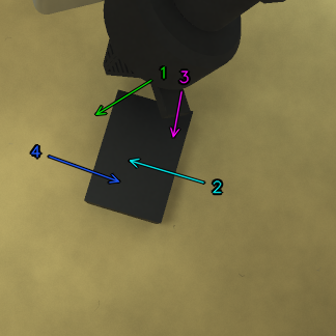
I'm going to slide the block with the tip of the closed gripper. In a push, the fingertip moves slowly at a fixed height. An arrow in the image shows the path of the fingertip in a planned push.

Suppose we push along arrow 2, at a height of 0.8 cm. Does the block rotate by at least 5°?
No
